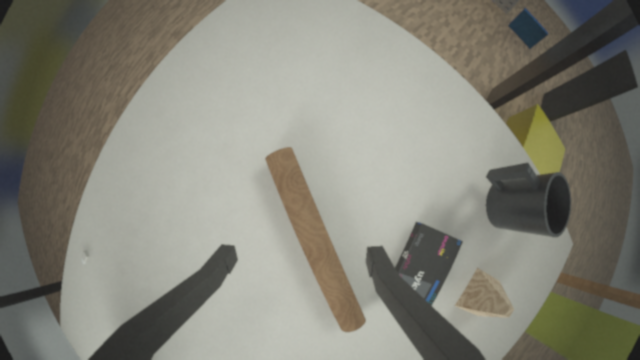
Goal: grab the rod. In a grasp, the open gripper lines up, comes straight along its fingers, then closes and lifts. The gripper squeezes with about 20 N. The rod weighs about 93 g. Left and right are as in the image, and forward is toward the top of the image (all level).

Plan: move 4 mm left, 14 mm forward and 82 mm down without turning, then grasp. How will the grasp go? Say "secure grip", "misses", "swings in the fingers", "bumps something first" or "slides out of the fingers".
slides out of the fingers
